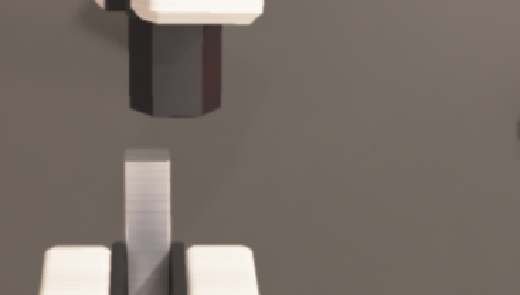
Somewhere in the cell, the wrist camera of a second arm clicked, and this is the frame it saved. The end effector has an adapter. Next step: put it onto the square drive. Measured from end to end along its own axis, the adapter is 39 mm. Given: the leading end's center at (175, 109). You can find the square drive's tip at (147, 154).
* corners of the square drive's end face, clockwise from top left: (125, 149), (168, 148), (170, 161), (123, 161)
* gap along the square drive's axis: 6.3 mm
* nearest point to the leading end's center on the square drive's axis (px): (146, 111)
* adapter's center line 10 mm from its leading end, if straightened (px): (175, 38)
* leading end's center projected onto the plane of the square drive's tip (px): (175, 152)
